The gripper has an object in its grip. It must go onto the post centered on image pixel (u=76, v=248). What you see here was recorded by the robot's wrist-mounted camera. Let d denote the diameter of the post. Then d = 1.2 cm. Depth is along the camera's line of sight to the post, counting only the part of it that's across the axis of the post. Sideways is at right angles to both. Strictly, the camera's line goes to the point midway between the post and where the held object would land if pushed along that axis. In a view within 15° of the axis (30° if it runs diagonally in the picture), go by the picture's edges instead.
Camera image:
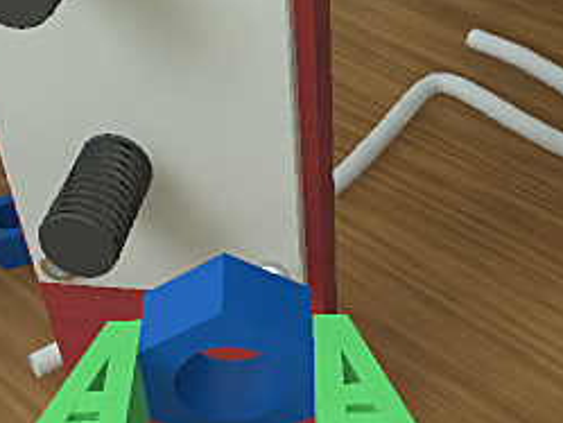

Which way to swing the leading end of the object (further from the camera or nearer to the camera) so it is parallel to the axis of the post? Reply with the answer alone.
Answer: Nearer
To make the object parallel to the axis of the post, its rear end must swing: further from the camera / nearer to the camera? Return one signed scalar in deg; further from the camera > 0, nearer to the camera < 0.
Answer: 5
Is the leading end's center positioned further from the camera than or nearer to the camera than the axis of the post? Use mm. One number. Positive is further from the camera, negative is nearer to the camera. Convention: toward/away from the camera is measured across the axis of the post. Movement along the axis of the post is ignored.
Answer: -18.3
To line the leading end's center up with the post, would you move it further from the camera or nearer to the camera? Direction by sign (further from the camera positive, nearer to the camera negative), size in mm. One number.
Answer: 18.3
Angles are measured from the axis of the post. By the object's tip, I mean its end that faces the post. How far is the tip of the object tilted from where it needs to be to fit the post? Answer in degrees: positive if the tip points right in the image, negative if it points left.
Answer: -10°
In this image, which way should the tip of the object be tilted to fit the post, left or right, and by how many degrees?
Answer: Right, 10 degrees
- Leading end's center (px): (231, 324)
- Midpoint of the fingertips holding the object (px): (229, 347)
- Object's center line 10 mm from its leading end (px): (229, 384)
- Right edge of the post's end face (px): (114, 264)
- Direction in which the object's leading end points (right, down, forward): [-0.01, -0.74, 0.67]
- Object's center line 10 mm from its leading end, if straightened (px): (212, 384)
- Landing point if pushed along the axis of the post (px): (263, 218)
